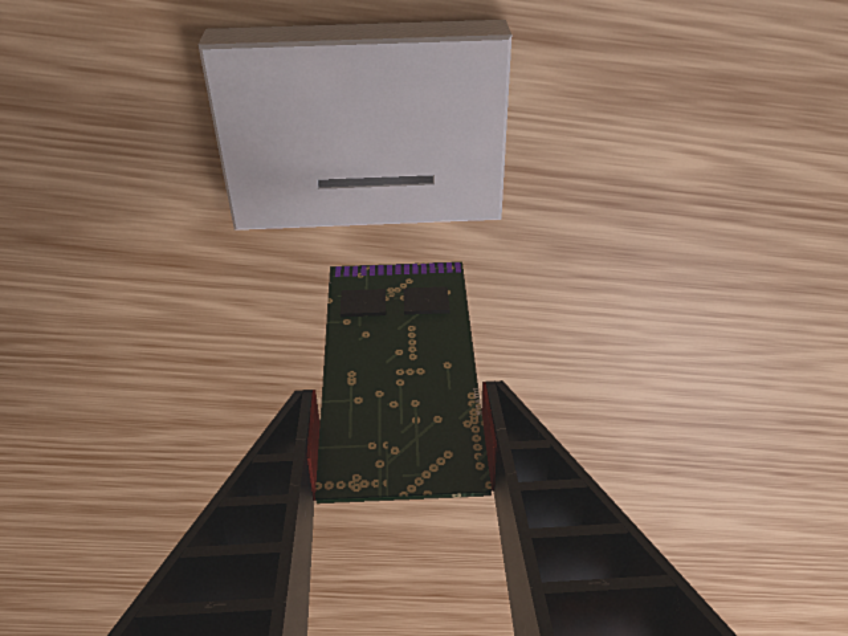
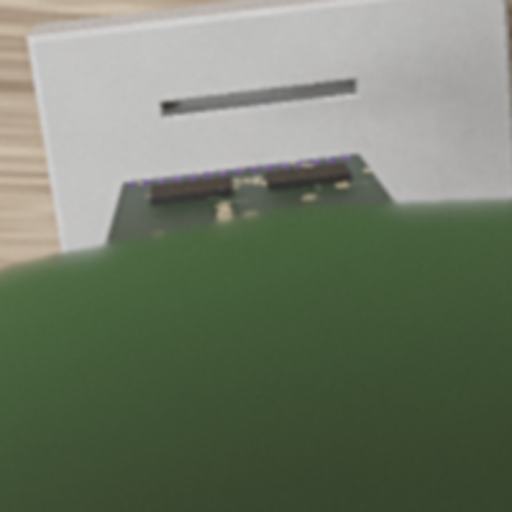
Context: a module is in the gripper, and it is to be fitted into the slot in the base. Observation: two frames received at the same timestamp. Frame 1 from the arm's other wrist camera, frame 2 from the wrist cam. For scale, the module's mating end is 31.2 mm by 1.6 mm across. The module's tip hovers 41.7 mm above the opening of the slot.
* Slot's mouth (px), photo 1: (375, 182)
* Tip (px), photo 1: (396, 266)
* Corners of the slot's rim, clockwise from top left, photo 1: (317, 180), (433, 175), (433, 183), (318, 188)
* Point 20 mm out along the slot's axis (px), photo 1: (376, 219)
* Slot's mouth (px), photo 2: (260, 98)
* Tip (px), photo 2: (241, 173)
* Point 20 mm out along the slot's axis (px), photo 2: (267, 127)
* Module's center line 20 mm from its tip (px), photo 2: (248, 205)
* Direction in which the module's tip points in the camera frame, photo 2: [-0.05, -0.19, 0.98]
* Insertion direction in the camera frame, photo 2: [-0.05, -0.28, 0.96]
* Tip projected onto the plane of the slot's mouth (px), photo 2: (231, 103)
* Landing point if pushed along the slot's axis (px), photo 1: (392, 180)
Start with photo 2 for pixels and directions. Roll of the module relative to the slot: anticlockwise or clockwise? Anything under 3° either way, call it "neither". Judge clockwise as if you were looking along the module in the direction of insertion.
neither
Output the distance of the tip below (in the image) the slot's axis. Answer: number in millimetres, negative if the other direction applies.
0.8
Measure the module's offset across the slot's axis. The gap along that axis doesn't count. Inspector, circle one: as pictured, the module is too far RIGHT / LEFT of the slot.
Left
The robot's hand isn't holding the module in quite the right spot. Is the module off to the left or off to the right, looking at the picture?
It's off to the left.
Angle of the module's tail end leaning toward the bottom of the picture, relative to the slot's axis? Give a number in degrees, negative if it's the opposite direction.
-5
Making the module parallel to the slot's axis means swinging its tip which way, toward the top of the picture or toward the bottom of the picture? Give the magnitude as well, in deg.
Up, 5°
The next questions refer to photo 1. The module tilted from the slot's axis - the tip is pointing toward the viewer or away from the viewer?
Toward
